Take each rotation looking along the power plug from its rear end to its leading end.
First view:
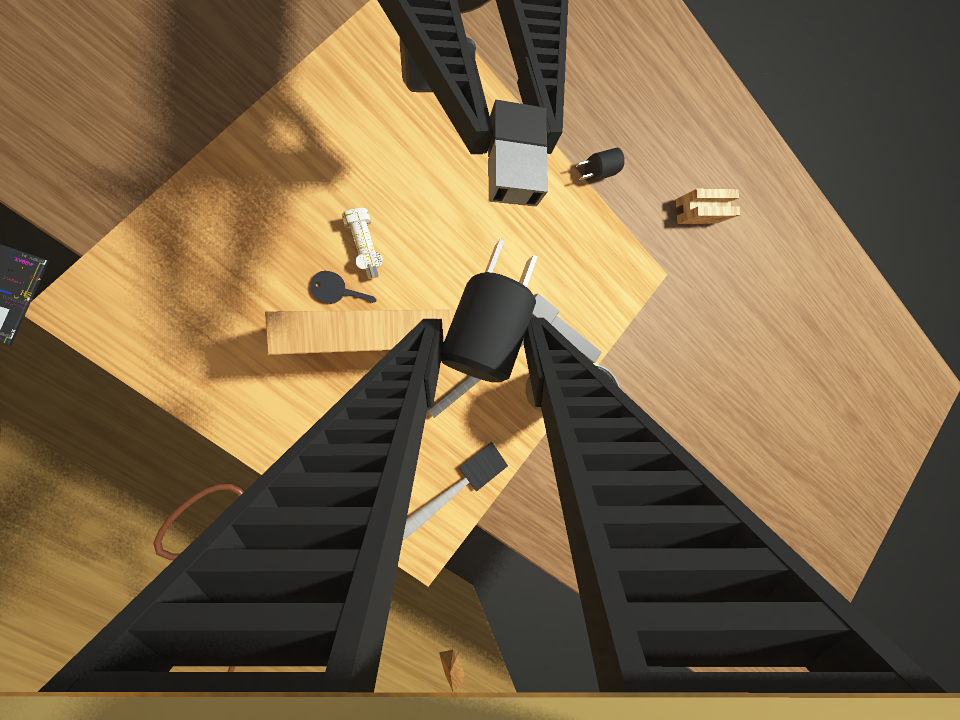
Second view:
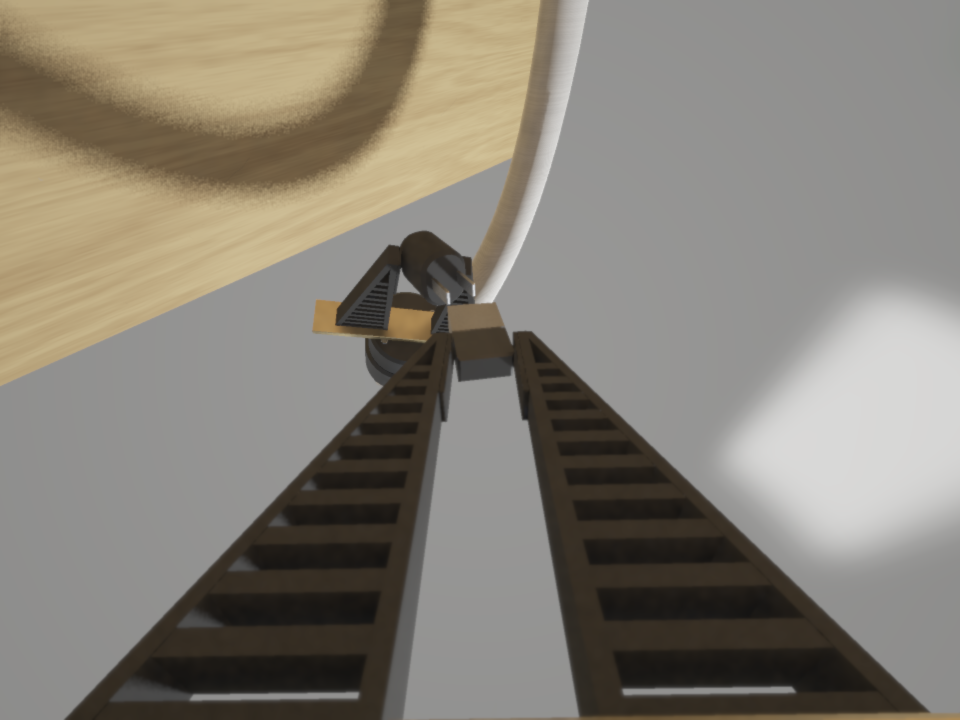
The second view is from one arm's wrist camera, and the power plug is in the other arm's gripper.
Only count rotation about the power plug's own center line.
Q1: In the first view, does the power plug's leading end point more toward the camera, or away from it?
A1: Away
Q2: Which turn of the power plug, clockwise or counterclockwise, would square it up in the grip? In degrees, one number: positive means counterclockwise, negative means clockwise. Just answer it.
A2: +16
